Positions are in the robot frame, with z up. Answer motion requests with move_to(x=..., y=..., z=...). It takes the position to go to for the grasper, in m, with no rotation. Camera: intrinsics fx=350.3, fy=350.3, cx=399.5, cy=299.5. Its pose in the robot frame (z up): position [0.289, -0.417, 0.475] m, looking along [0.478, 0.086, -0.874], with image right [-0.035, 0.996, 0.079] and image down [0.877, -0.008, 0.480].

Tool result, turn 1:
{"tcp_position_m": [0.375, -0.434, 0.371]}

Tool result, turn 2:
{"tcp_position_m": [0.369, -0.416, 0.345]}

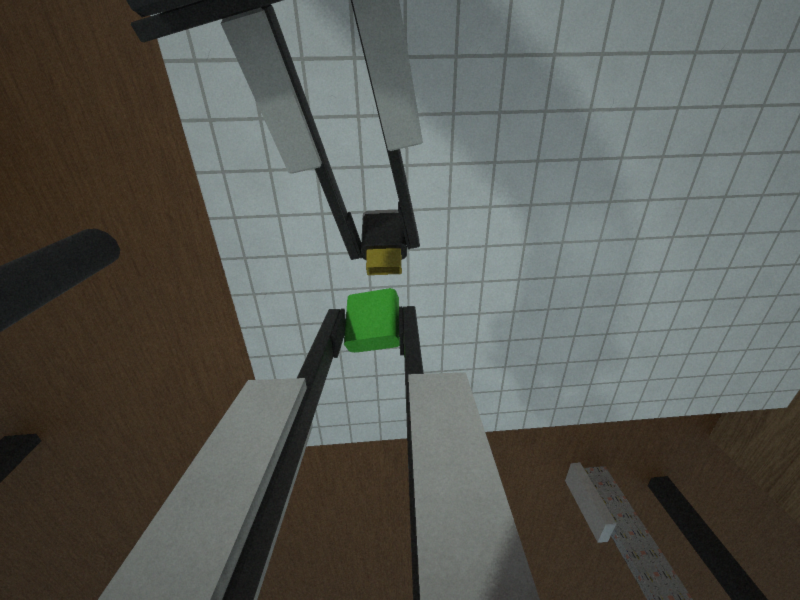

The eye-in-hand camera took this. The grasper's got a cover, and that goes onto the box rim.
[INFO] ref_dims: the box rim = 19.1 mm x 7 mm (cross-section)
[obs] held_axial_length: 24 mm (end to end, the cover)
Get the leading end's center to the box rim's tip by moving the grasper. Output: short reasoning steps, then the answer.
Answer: Now at [0.369, -0.416, 0.345]
Move by [0.001, 0.006, -0.033]
x: 0.369 + 0.001 = 0.370
y: -0.416 + 0.006 = -0.410
z: 0.345 - 0.033 = 0.312
So: move_to(x=0.370, y=-0.410, z=0.312)
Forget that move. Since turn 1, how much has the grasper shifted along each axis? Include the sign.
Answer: [-0.006, 0.018, -0.026]
